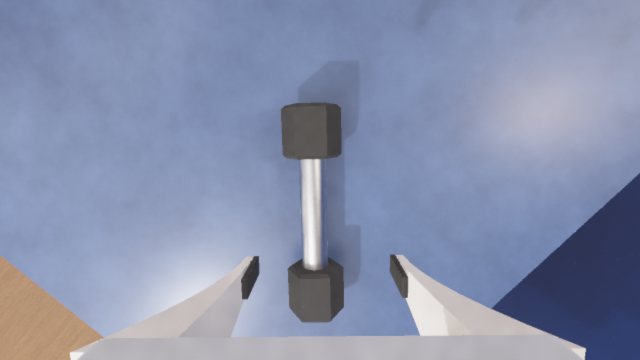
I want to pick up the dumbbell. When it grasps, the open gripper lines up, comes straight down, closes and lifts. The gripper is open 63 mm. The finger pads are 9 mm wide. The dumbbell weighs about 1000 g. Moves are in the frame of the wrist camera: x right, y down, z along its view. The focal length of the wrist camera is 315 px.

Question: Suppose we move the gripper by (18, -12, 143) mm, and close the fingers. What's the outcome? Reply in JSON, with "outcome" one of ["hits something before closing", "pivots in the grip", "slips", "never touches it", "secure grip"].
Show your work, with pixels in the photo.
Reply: Open fingertips: (308, 211) and (375, 210)
Their height above the table: 14 mm
Way in: a finger hits the dumbbell at (306, 211).
Answer: {"outcome": "hits something before closing"}

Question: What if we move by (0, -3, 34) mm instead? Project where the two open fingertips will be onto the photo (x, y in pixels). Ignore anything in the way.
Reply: (270, 243) and (376, 242)

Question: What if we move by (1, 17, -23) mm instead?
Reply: (250, 320) and (404, 319)
